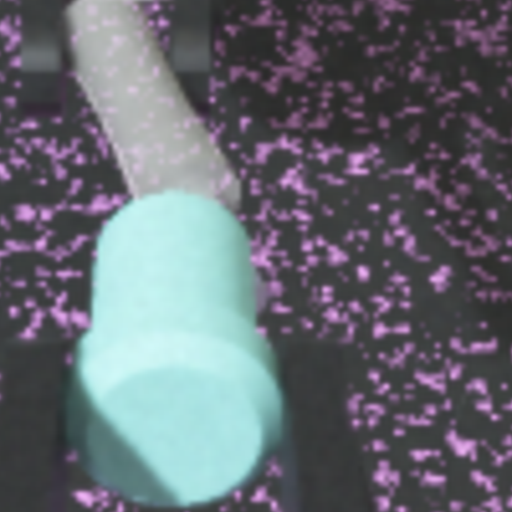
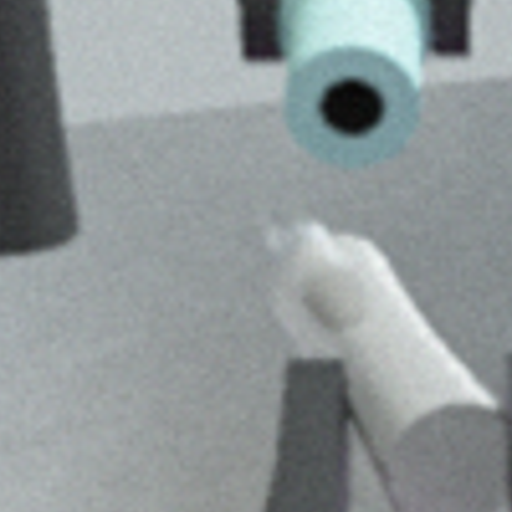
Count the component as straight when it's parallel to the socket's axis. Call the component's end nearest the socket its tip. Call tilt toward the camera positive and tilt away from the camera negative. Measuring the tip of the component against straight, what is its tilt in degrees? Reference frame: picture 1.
-9°
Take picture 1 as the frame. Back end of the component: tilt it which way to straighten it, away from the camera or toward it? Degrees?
Away from the camera, 9°
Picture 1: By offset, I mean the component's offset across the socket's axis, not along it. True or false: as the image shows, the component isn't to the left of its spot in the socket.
True
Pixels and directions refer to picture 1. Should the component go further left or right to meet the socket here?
left
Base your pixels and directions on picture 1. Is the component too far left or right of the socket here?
right
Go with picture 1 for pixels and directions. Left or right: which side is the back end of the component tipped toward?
Left
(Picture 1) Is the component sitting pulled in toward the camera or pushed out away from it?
Pushed out away from the camera, 9.3 mm.
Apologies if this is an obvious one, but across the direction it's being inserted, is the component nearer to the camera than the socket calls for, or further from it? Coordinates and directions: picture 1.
further
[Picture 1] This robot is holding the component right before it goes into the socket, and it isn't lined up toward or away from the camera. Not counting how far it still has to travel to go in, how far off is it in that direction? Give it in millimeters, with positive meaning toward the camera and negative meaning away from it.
-9.3 mm
